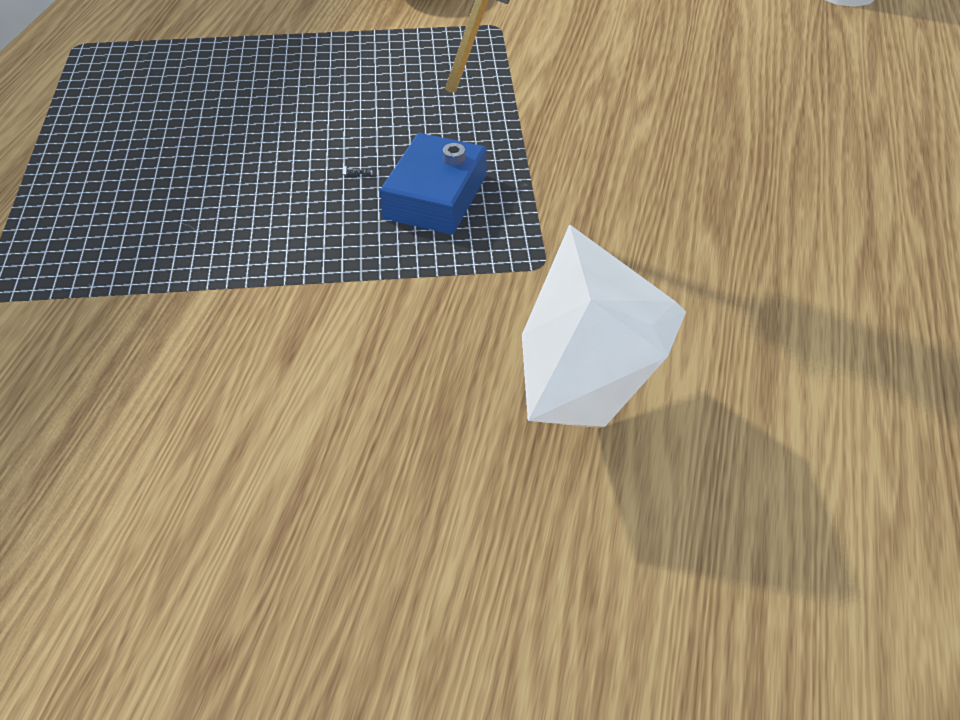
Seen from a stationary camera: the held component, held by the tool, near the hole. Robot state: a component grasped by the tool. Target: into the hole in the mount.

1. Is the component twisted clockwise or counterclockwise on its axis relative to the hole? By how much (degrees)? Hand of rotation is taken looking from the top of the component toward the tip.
Can't tell exactly from this view: somewhere between 16° clockwise and 15° counterclockwise. A closer look or another angle would help.
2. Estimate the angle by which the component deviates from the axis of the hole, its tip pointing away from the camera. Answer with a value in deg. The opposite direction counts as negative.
1
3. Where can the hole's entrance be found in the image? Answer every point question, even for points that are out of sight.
(453, 149)
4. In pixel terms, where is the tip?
(450, 89)
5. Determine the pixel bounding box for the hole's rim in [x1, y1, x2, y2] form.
[447, 146, 459, 153]
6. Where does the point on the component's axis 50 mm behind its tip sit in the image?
(479, 5)
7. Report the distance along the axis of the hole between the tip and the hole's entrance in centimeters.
3.8 cm
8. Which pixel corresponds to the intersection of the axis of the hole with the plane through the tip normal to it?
(452, 90)
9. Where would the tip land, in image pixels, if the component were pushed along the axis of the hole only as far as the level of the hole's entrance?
(452, 148)
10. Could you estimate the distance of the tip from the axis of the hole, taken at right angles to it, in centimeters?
0.1 cm
